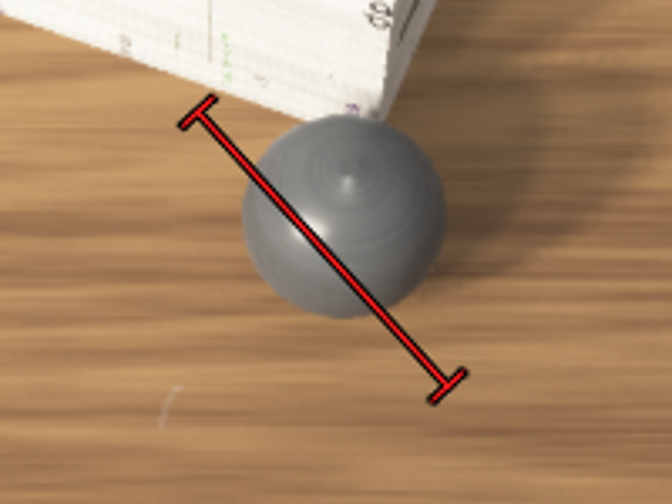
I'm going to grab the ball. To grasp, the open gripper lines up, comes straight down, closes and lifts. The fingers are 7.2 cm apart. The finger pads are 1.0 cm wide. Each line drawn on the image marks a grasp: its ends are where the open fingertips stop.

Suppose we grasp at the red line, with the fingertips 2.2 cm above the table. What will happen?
It's held firmly, and lifts cleanly.
